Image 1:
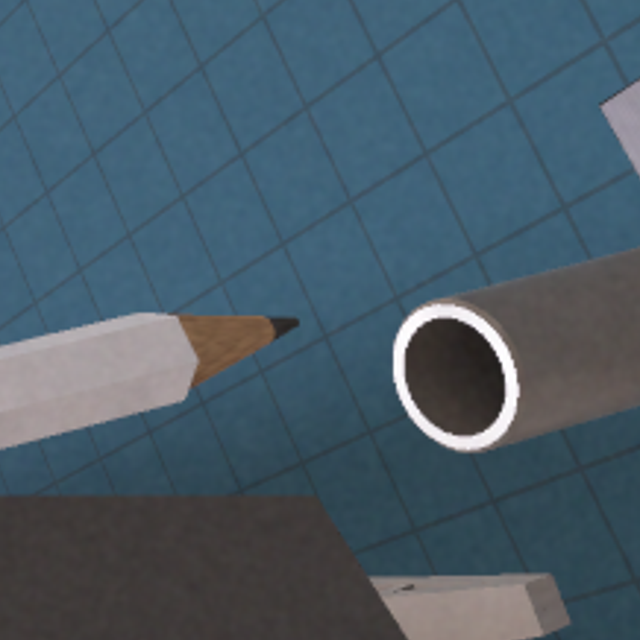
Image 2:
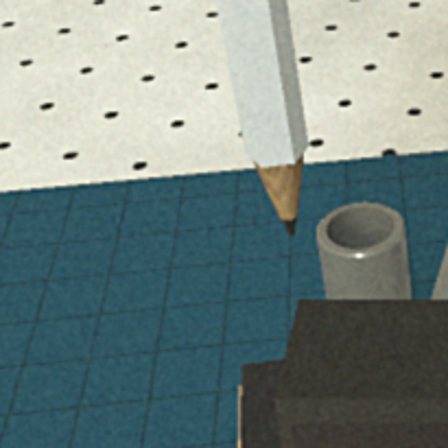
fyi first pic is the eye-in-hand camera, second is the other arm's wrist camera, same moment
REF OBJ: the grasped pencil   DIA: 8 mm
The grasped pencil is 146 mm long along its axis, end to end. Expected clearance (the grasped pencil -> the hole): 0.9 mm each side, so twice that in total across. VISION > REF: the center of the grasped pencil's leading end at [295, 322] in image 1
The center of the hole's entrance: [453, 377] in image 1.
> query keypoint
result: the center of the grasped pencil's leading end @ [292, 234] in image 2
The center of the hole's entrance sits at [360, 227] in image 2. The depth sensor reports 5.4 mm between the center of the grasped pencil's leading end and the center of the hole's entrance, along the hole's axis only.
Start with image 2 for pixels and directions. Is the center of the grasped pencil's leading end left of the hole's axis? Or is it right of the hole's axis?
Left
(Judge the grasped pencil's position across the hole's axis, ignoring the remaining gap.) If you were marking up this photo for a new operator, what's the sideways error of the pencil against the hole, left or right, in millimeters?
Left, 9.4 mm
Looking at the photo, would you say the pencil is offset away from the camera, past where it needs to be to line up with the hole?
No
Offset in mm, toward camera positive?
6.5 mm
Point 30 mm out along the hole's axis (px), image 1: [147, 461]
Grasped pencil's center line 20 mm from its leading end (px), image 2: [270, 107]
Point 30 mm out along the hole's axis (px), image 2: [337, 40]
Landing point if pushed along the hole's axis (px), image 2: [297, 265]
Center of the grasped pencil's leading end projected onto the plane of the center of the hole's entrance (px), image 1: [345, 309]
